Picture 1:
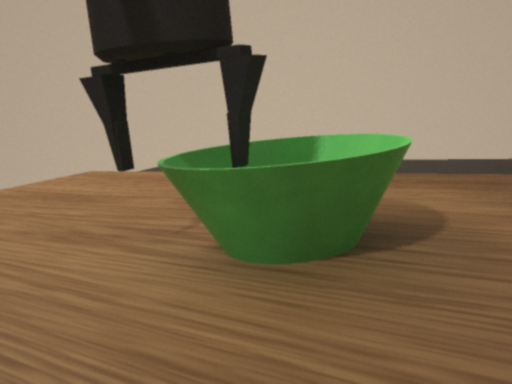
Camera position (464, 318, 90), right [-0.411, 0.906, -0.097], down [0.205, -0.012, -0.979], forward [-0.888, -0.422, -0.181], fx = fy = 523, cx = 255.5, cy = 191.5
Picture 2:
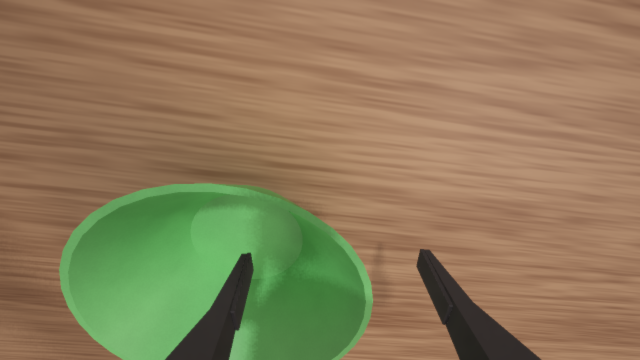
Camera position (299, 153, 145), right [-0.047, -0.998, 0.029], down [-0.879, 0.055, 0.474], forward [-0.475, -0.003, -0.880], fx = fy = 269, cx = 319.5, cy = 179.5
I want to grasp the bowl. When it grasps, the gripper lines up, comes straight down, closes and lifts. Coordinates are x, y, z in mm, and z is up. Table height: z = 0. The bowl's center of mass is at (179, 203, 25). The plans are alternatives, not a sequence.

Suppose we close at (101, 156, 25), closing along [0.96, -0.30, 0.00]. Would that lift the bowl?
No

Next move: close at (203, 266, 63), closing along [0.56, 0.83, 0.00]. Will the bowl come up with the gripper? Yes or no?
No
